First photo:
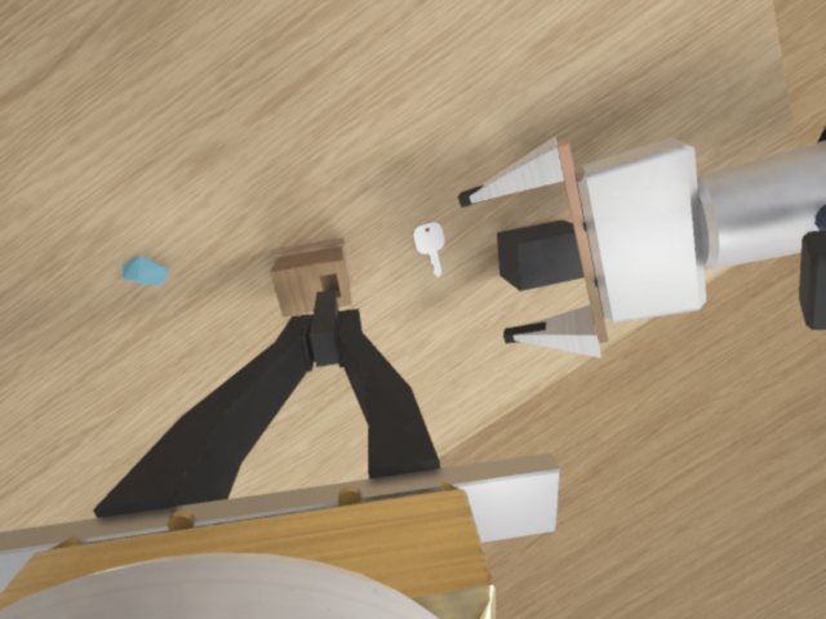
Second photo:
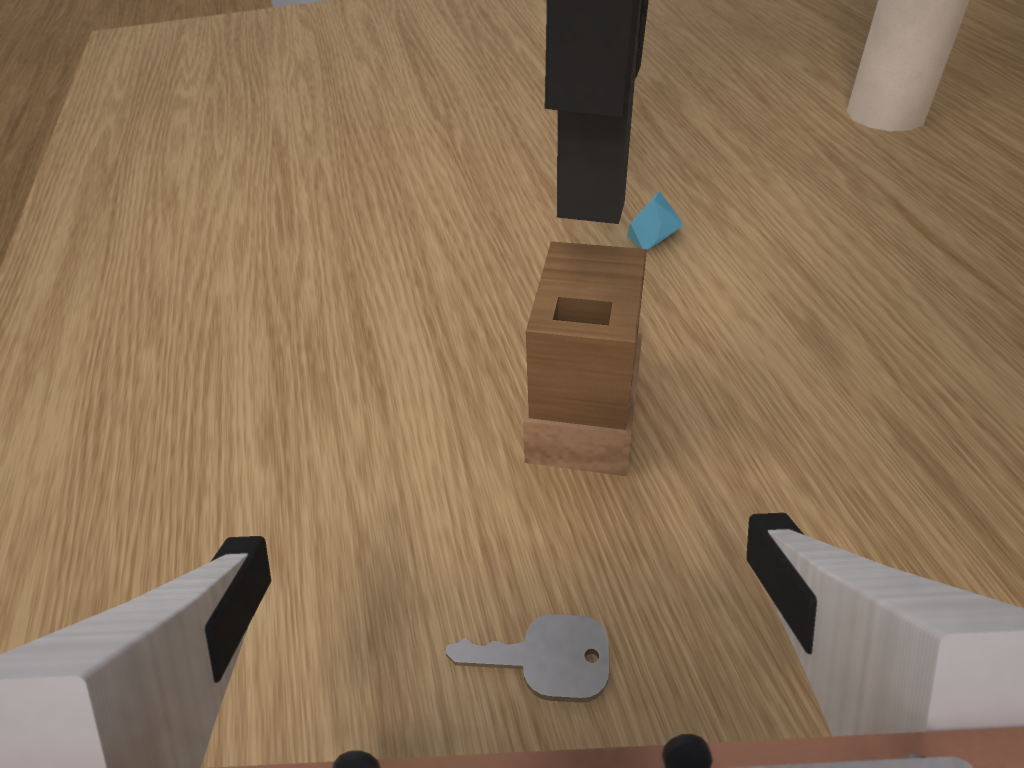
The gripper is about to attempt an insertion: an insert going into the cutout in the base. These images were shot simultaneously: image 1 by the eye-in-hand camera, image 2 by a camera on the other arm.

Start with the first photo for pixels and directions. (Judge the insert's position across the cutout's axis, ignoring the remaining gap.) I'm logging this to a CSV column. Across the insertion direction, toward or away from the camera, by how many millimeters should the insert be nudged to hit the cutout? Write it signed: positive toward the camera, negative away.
-1
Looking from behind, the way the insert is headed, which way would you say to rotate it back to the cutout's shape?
Counterclockwise.
